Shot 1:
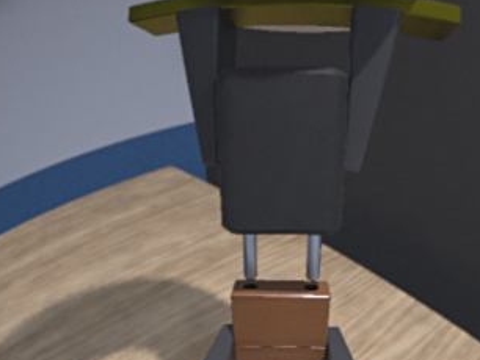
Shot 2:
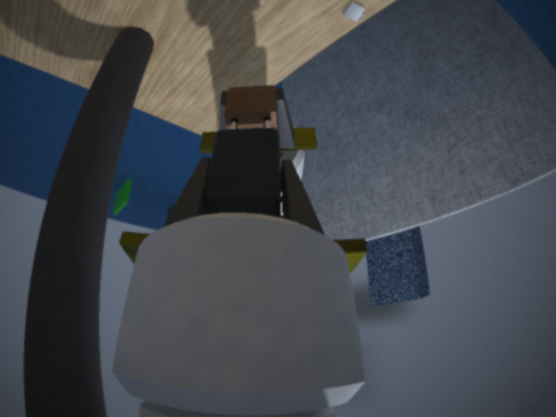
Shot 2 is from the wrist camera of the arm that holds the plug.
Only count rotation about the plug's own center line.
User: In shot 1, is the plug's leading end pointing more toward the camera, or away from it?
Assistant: away
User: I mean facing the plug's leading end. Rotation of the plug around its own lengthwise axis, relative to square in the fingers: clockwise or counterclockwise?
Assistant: clockwise
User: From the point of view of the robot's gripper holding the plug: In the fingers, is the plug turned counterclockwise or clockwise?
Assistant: counterclockwise
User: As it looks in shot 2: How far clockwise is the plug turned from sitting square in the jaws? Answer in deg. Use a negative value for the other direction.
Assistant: -7
